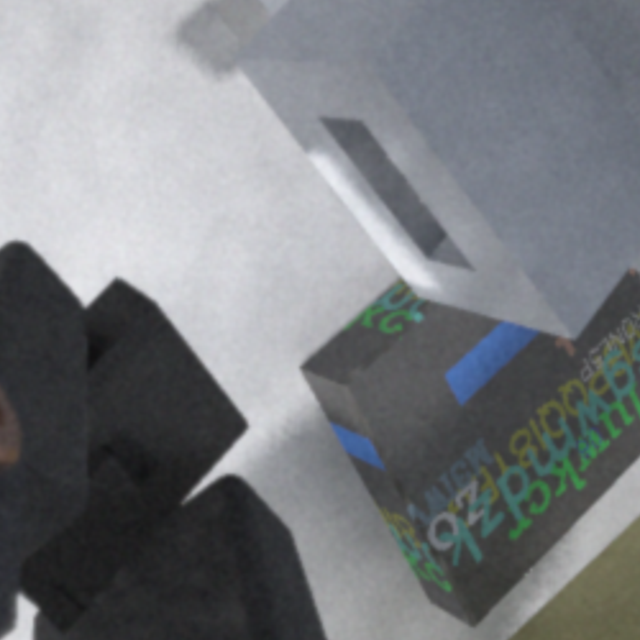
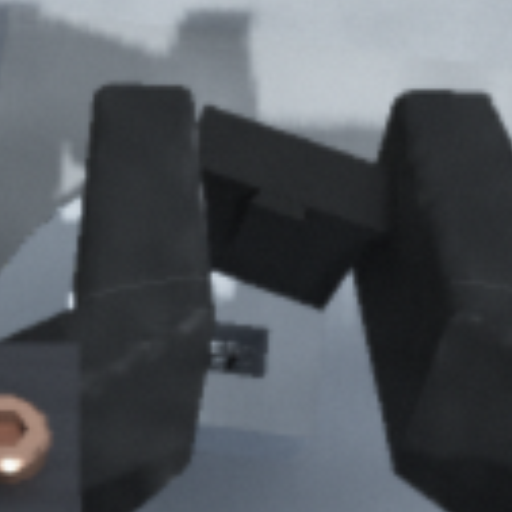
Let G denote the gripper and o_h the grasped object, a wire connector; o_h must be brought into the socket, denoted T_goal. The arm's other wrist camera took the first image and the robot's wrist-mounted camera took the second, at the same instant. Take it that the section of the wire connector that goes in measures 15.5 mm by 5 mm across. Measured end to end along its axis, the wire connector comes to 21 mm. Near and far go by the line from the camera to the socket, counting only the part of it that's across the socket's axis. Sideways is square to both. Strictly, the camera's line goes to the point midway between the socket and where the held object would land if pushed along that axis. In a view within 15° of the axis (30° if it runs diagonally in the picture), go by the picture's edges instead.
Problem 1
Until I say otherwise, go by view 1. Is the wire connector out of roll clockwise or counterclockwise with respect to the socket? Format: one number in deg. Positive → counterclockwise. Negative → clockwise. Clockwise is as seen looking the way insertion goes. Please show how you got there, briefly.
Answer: Across its leading end, its midline runs from (136, 286) to (231, 410)
Matched to the socket, that would run from (124, 279) to (245, 419)
So it's rolled about 14° clockwise
=> -14

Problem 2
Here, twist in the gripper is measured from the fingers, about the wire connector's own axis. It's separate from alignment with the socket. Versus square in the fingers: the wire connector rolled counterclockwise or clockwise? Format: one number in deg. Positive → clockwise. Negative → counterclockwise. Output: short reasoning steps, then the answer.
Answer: Across its leading end, its midline runs from (136, 286) to (231, 410)
Square in the fingers, that would run from (119, 276) to (251, 422)
So it's rolled about 20° clockwise
=> 20

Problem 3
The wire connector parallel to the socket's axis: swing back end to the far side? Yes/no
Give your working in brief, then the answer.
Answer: If it were straight, the wire connector would be seen about 78° from end-on
It's seen about 81° from end-on
Its back end leans 81 - 78 = 3° to the far side, so its leading end points to the near side
=> No

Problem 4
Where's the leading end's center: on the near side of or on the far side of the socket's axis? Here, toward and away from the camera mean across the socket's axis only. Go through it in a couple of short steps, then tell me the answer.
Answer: View 1: leading end at (186, 350), socket at (395, 193)
View 2: leading end at (251, 261), socket at (193, 343)
Let g be the gap along the axis, d the offset away from view 1's camera, and s the offset to the right in view 1
s ≈ -4.2 mm
In view 1 it looks 19.0 mm out along the axis: 0.92 g + 0.39 d + 0.01 s = 19.0
In view 2 it looks 1.6 mm across the axis (right is positive): -0.77 d - 0.63 s = 1.6
Solving: g = 20.1 mm, d = 1.4 mm
=> Far side
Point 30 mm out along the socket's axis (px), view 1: (142, 491)
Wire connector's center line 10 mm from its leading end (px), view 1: (93, 450)
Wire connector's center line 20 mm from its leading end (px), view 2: (293, 170)
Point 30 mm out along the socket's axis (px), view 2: (234, 258)
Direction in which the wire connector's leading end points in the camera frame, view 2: [-0.01, 0.30, 0.95]
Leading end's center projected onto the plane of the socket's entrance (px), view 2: (221, 317)
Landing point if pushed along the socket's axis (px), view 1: (349, 163)
